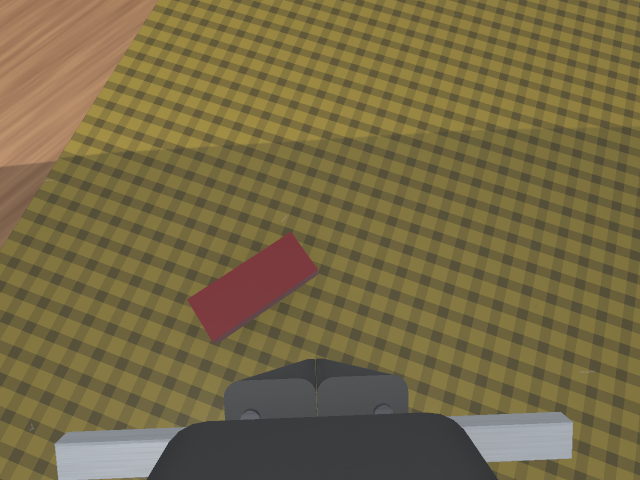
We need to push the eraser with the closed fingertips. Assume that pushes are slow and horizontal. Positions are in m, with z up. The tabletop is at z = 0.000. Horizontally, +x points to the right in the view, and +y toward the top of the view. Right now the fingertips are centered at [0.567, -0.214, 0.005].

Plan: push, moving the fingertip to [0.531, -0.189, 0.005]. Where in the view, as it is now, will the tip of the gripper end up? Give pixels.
[229, 301]

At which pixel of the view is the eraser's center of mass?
[255, 286]

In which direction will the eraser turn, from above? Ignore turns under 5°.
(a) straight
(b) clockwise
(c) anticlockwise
b
